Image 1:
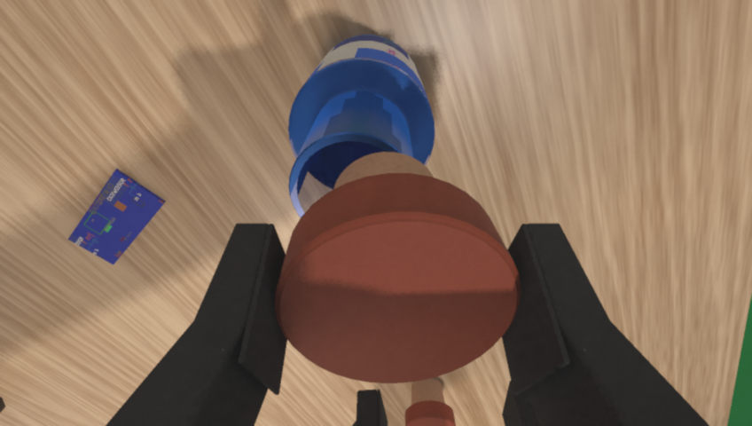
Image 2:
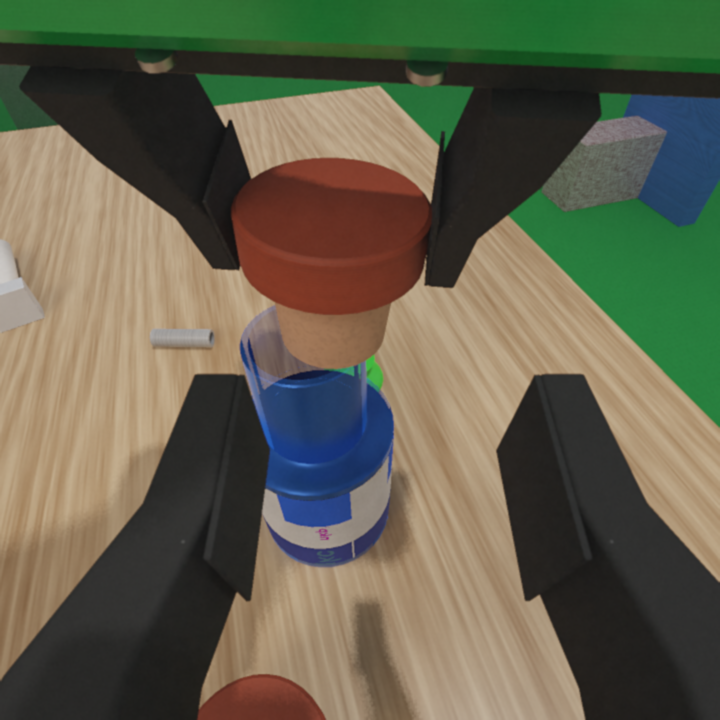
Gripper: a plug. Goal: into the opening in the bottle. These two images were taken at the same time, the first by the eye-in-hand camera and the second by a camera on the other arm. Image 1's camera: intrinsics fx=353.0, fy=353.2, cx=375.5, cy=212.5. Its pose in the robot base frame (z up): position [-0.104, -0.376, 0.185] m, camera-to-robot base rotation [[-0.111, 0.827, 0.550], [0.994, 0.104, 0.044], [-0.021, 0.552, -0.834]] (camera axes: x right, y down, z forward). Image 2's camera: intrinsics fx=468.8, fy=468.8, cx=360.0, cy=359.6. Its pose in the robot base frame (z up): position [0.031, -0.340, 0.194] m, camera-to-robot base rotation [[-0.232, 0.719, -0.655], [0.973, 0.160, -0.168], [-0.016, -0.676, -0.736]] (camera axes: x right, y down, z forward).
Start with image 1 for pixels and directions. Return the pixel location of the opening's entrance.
(353, 194)
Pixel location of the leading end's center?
(385, 201)
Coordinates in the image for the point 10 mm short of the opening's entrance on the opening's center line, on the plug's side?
(350, 214)
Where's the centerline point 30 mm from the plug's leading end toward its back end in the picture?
(395, 284)
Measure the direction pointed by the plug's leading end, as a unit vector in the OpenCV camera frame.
[-0.04, -0.56, 0.83]
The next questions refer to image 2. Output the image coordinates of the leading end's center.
(333, 330)
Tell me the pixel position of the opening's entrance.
(302, 338)
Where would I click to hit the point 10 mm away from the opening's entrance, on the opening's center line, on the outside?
(298, 310)
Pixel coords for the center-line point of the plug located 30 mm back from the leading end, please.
(333, 233)
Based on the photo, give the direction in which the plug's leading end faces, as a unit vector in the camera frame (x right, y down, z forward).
[-0.04, 0.67, 0.74]
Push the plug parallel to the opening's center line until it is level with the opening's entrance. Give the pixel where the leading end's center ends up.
(334, 339)
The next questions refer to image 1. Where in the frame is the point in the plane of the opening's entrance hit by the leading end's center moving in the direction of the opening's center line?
(385, 193)
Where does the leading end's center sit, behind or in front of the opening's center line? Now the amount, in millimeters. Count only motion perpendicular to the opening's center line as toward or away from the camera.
In front, 0.9 mm
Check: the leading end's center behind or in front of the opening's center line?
In front
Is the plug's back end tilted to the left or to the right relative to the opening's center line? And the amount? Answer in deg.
Right, 3.4°
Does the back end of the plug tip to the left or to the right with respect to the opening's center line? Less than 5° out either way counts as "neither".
neither
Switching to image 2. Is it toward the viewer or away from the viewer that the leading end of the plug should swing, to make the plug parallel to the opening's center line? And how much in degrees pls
Toward, 1.1°
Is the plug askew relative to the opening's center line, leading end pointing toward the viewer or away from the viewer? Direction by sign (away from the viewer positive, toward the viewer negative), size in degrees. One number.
1.1
